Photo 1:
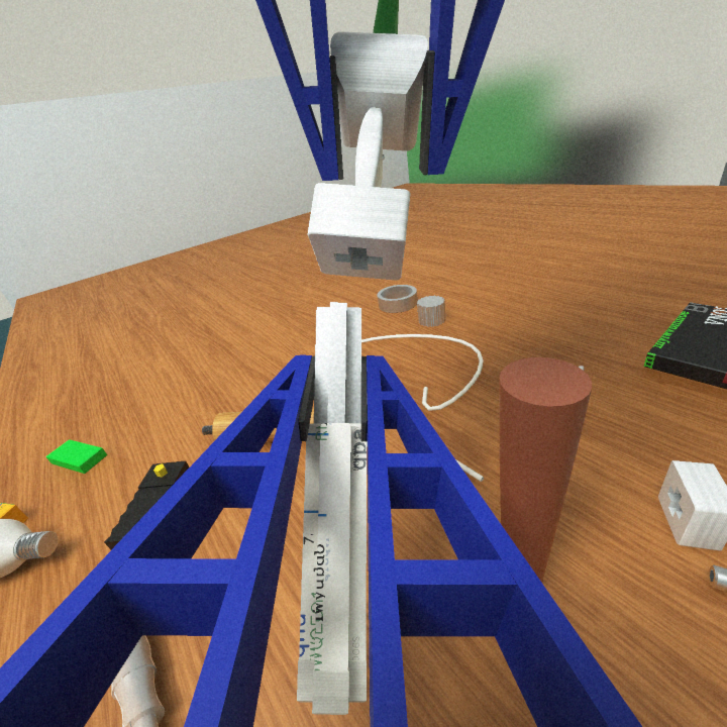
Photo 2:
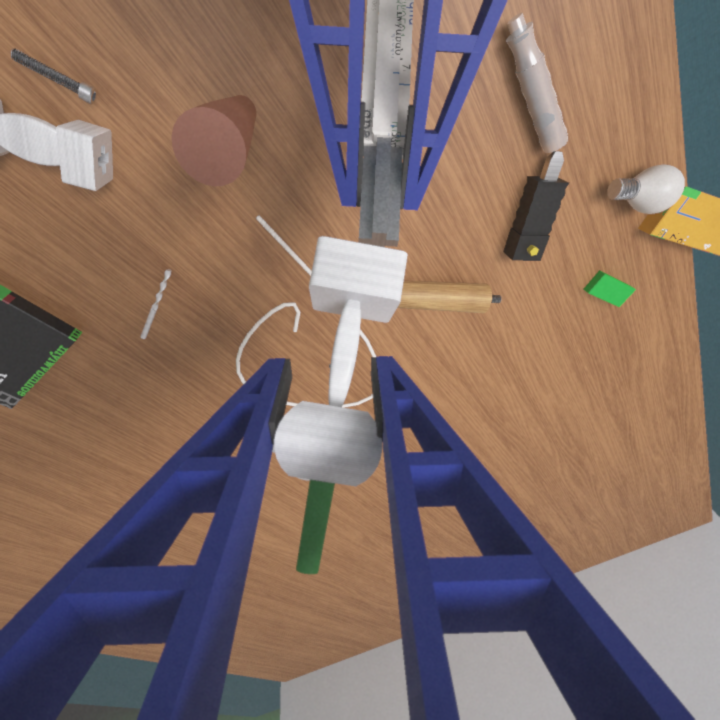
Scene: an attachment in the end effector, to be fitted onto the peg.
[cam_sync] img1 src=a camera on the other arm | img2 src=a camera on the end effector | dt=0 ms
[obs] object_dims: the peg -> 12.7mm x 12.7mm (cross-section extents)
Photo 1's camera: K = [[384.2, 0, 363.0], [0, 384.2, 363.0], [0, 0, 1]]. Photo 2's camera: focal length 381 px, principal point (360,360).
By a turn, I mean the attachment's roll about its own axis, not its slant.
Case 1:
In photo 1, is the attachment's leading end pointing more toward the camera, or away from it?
toward

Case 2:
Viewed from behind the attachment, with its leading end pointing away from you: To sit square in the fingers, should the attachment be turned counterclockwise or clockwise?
counterclockwise
